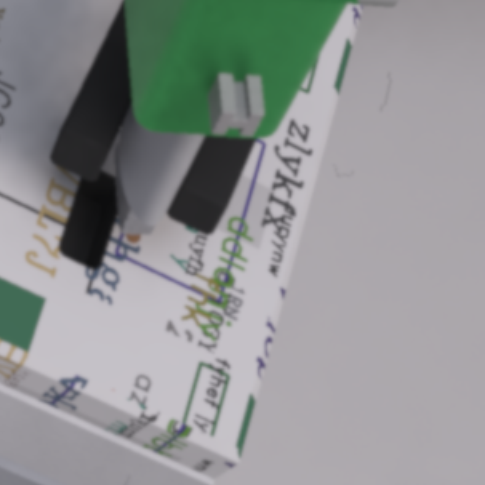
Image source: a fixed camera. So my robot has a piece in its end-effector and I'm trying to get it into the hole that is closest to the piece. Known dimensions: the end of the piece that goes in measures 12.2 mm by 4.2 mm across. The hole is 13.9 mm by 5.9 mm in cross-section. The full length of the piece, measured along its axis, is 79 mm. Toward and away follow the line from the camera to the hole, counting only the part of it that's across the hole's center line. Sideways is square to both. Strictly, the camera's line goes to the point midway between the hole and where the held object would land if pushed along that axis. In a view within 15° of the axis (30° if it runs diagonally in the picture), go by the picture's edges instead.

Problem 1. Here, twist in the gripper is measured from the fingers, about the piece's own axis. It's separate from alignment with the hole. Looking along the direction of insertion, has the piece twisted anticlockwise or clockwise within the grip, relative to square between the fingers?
anticlockwise

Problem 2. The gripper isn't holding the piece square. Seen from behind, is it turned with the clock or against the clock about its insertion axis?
It's turned against the clock.

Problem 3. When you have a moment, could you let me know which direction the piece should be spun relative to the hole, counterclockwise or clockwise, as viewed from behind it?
Clockwise

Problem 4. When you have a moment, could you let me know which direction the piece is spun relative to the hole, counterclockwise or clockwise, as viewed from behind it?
Counterclockwise

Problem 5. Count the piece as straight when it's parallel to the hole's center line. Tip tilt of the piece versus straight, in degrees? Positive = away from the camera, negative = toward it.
+4°

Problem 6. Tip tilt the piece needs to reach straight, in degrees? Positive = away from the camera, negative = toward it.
-4°

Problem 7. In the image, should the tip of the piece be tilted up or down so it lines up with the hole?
up

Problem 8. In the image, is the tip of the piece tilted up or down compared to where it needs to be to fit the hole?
down

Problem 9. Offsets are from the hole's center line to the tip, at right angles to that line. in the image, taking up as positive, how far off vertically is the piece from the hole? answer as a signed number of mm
-1.4 mm

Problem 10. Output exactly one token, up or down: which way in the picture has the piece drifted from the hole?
down

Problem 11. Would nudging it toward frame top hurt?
No
